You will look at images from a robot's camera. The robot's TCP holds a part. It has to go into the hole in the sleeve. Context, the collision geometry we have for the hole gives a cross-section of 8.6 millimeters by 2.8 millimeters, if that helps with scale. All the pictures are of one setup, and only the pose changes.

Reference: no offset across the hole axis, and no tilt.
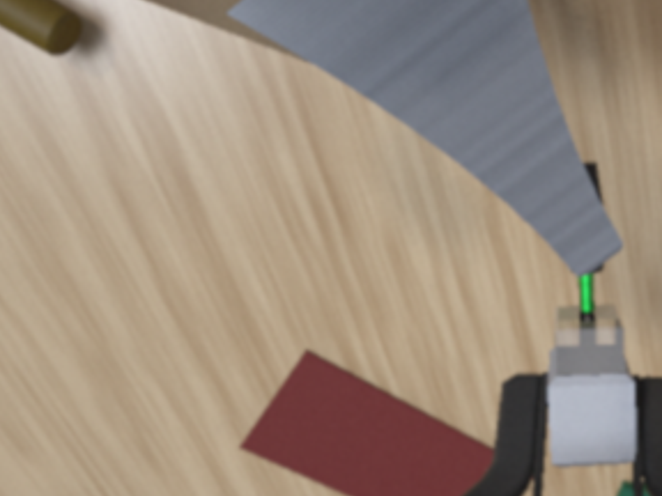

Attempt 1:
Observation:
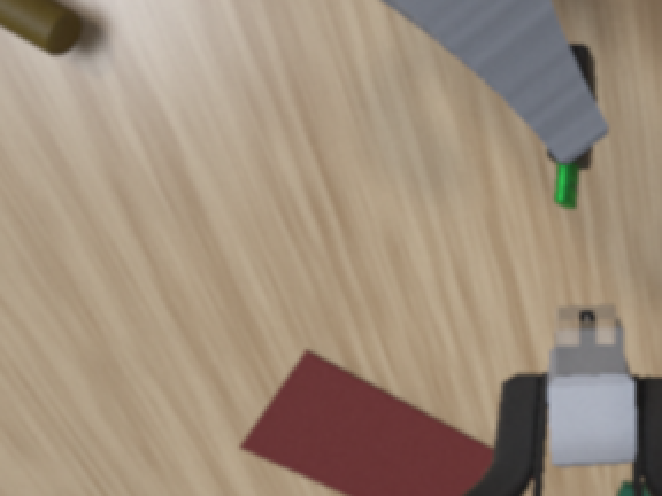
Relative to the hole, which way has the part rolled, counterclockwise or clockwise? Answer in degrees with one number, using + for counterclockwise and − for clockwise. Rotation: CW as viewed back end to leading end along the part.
-14

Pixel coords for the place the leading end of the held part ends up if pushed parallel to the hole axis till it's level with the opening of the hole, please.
[569, 318]

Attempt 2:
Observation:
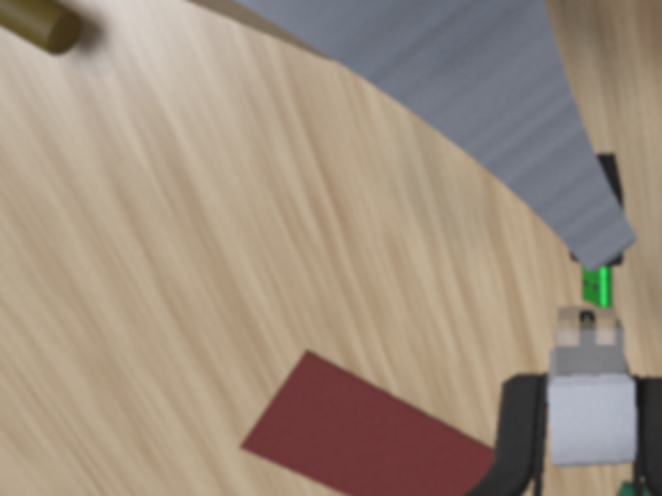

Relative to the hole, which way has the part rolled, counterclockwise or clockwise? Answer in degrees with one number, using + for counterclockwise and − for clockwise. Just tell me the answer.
25

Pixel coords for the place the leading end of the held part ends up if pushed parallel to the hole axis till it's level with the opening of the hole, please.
[597, 320]

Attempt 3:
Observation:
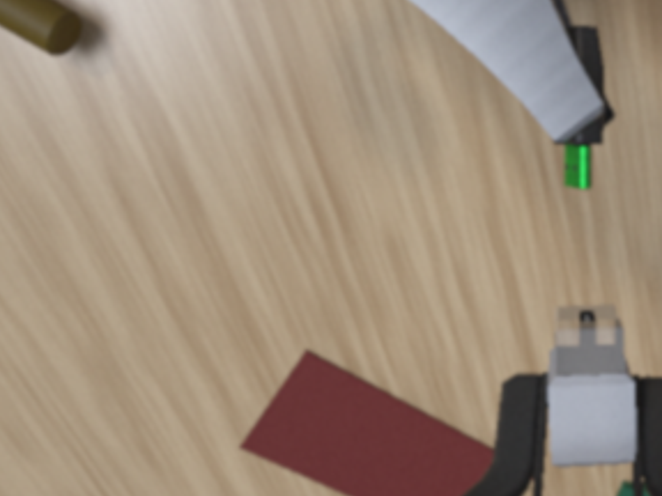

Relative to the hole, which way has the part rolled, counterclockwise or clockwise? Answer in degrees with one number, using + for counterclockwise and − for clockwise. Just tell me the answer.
21

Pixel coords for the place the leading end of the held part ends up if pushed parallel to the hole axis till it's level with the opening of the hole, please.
[581, 312]

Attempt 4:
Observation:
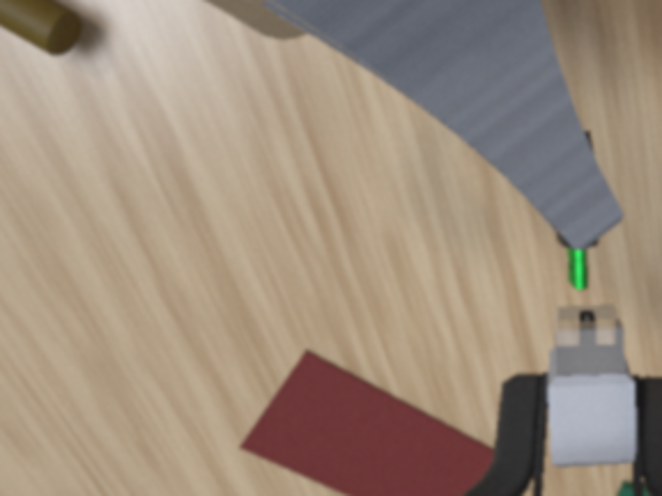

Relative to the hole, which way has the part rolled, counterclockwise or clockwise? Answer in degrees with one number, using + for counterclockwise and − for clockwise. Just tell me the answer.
7

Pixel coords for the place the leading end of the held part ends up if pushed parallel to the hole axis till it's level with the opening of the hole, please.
[579, 321]

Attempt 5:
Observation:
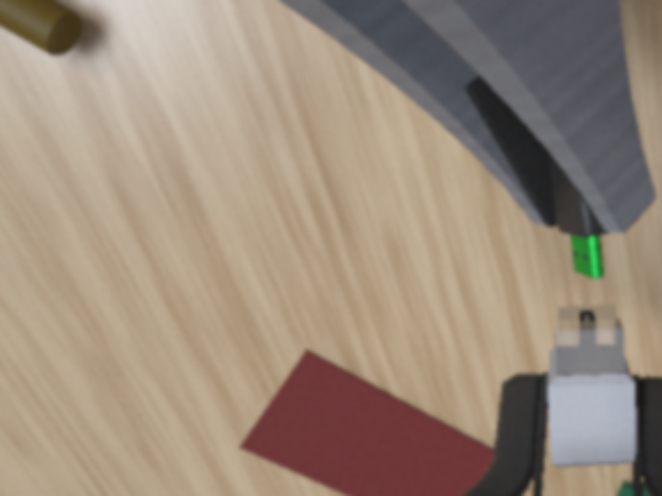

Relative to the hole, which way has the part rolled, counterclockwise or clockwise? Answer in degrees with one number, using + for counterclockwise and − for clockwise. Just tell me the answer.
23

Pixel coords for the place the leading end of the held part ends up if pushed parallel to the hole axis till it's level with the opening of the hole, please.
[590, 324]
